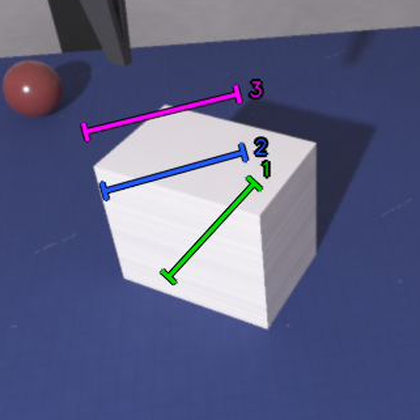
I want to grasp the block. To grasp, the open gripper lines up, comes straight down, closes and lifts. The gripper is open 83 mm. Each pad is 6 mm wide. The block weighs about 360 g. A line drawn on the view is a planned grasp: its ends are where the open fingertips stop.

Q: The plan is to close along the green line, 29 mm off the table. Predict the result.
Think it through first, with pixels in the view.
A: Open fingertips: (168, 276) and (254, 183)
Way in: clear.
The fingers overlap it by 46 mm from their tips.
Width at the pads: 60 mm
Once gripped, the pads press on it head-on.
Weight: about 360 g
Center of mass: (215, 214), 3 mm horizontally from the middle of where it's gripped
The pads can hold that.
Answer: It's held firmly, and lifts cleanly.
